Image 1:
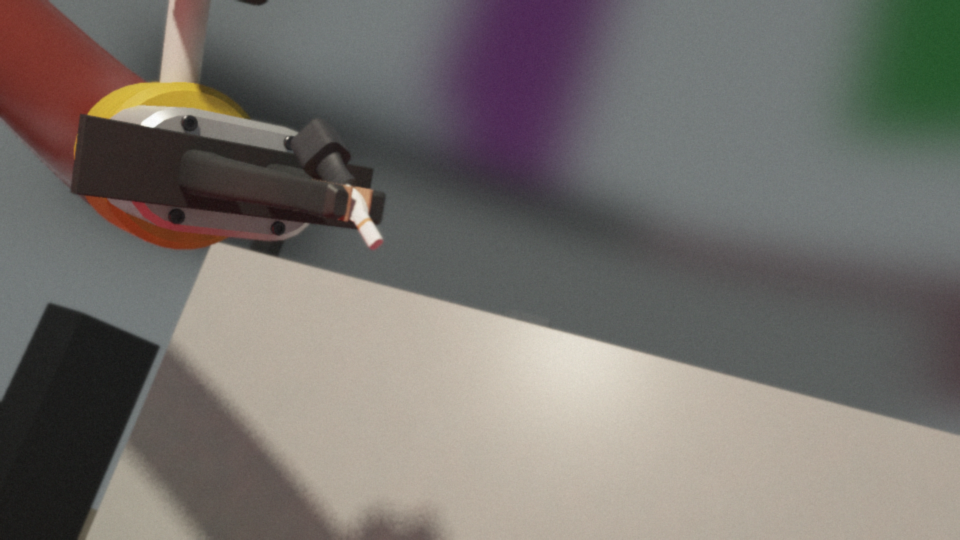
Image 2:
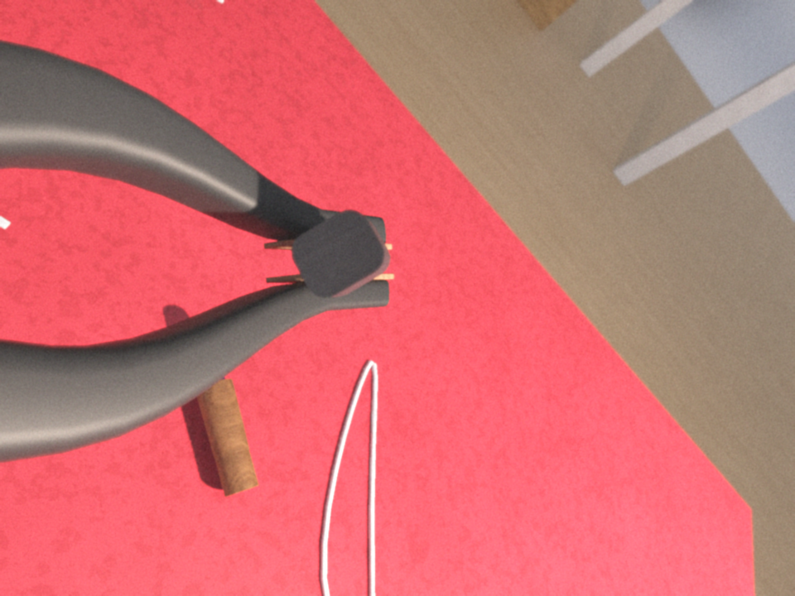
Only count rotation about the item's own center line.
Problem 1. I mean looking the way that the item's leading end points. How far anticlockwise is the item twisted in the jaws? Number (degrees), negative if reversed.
26.3
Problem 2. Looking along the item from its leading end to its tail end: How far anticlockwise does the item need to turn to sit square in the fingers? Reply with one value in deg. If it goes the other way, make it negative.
26.3
